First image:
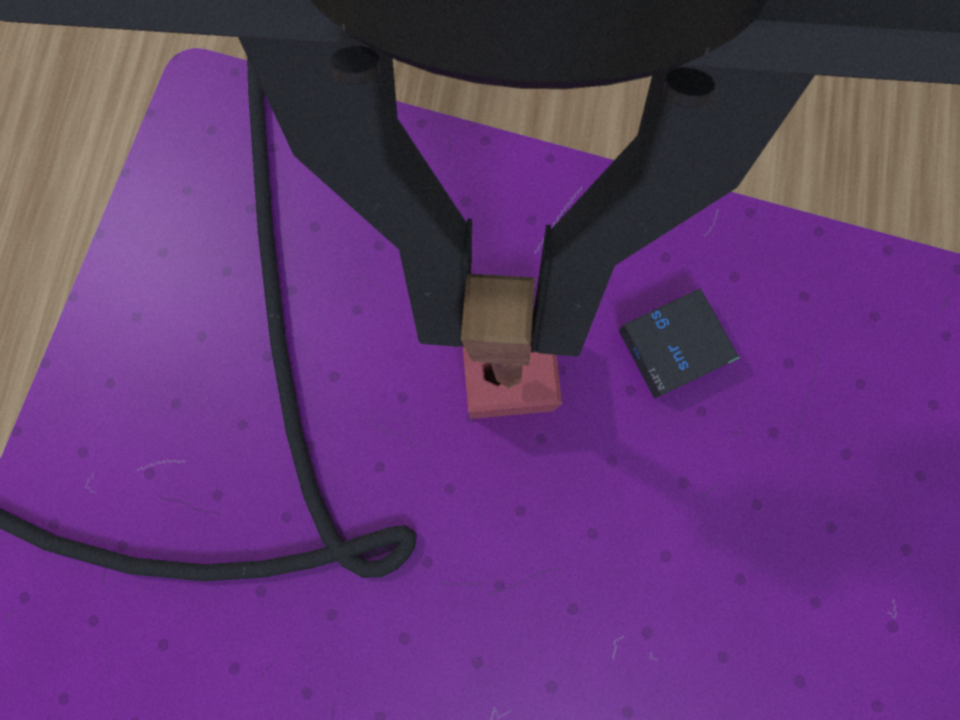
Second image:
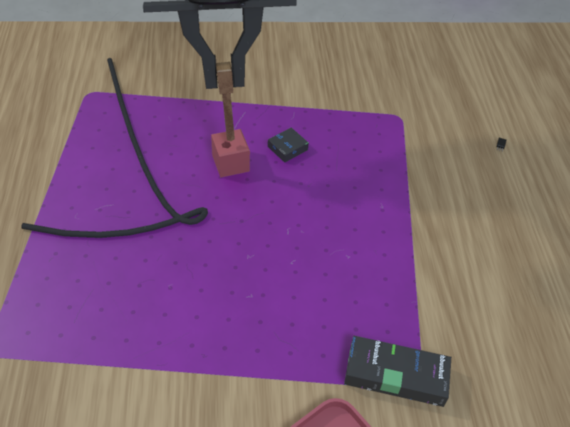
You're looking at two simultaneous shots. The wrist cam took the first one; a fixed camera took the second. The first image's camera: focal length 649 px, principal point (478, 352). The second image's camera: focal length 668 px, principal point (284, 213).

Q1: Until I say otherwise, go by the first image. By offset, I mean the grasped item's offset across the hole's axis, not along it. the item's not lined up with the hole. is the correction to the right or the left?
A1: to the left
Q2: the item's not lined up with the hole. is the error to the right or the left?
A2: to the right
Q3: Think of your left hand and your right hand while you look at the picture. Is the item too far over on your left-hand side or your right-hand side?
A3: It's too far over on the right-hand side.
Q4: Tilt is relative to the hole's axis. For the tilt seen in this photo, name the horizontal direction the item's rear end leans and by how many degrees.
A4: Left, 3°
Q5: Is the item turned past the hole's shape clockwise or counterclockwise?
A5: clockwise
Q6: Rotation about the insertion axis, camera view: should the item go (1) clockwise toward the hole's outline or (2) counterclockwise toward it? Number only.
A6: 2
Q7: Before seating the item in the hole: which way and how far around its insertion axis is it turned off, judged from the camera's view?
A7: clockwise 10°
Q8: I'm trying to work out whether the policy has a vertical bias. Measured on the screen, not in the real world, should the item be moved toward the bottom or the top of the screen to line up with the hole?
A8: Top
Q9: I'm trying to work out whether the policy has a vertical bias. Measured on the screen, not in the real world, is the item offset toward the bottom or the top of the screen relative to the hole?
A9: Bottom
